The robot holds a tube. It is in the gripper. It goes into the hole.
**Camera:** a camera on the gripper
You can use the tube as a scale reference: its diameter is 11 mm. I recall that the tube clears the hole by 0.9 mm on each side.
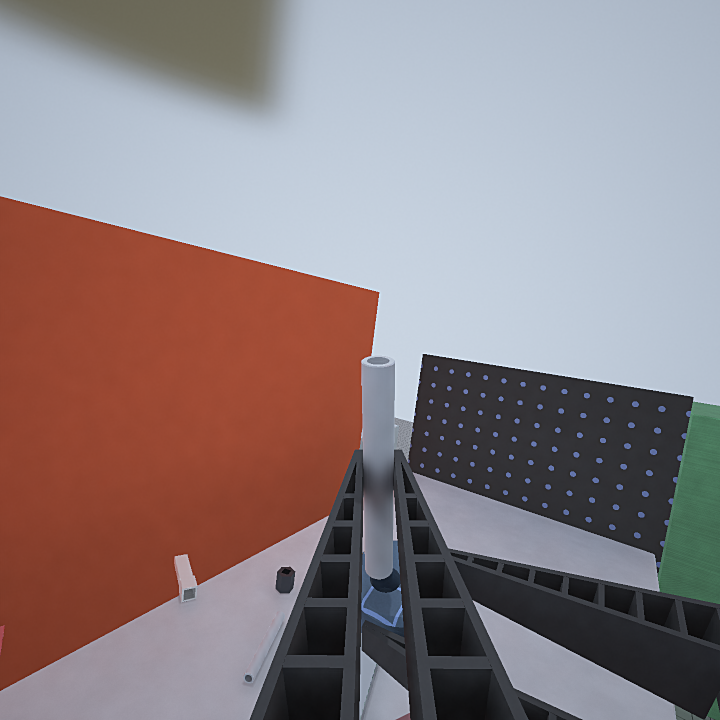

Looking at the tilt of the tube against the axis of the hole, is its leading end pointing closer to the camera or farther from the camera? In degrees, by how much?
2° closer

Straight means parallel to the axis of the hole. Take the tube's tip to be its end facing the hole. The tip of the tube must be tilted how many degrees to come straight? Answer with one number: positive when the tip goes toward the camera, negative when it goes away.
-2°

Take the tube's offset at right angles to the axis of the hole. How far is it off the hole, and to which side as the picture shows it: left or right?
2.7 mm to the left

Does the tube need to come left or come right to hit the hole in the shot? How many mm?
Right, 2.7 mm

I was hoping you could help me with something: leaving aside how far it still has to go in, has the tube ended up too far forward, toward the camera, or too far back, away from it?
forward

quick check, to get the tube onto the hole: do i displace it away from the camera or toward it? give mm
away from the camera, 3.3 mm

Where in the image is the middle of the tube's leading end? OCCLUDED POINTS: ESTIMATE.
(378, 567)

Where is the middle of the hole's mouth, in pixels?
(385, 578)

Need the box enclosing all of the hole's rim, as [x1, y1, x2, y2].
[370, 566, 400, 592]

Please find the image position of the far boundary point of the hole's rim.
(385, 566)

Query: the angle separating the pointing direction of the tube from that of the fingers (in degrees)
92

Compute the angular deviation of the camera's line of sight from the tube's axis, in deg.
43

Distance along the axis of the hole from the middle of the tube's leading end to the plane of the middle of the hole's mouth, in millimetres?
9.7 mm

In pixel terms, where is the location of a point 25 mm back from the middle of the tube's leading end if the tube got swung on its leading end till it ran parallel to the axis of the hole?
(378, 517)

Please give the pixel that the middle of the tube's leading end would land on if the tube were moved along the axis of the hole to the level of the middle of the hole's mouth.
(378, 585)

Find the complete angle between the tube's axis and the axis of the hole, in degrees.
2
